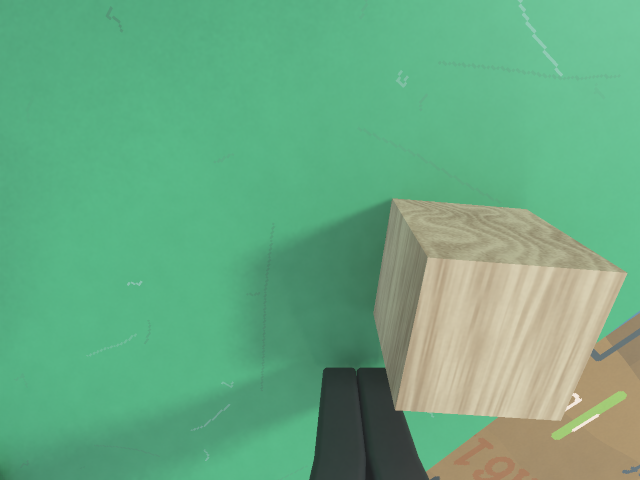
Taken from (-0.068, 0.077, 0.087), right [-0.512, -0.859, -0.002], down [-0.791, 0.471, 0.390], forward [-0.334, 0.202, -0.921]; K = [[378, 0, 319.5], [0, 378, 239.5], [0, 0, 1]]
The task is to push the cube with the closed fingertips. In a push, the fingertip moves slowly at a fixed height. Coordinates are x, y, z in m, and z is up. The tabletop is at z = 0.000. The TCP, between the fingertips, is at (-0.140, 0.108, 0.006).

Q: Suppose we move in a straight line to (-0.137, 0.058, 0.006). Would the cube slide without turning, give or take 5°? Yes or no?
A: No
